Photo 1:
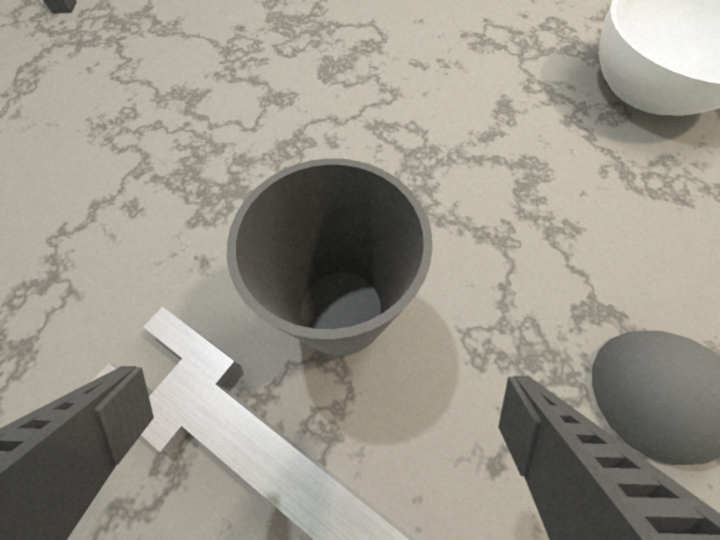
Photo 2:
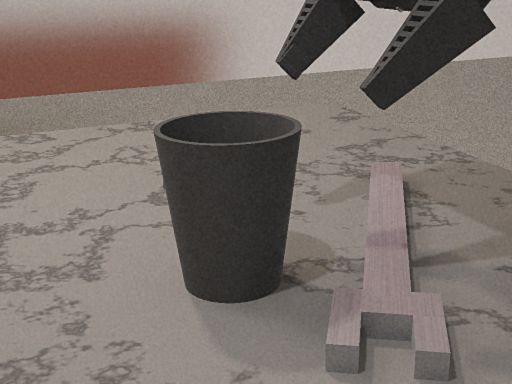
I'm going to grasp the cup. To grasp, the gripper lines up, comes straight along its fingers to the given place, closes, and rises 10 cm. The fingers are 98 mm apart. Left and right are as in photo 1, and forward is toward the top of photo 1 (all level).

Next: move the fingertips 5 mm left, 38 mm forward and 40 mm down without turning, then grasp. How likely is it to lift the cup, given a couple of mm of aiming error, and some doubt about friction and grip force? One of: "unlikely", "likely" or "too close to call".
too close to call
